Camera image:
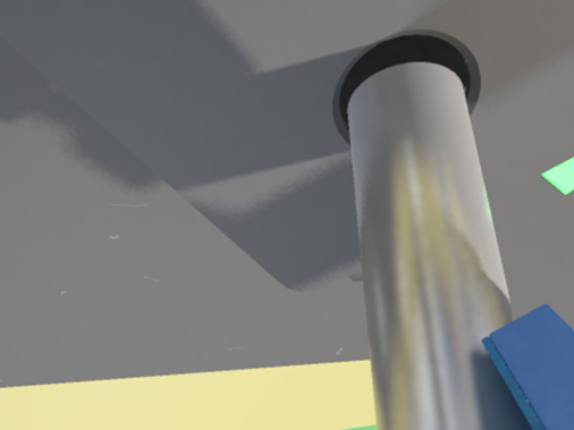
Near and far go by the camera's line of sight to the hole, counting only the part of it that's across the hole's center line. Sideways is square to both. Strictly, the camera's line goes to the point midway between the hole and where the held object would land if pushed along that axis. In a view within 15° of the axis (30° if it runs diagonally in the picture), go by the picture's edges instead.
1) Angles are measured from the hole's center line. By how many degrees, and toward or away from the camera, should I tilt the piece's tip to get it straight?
16 degrees, away from the camera.

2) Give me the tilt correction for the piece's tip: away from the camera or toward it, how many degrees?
Away from the camera, 16°

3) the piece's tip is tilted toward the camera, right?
yes

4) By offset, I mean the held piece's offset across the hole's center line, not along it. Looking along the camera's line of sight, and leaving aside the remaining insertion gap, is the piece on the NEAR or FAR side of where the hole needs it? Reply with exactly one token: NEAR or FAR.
NEAR

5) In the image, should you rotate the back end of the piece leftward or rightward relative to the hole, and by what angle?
Rightward, 8°

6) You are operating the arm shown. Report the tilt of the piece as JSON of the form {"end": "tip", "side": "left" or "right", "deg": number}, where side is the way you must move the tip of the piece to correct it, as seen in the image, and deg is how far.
{"end": "tip", "side": "left", "deg": 8}
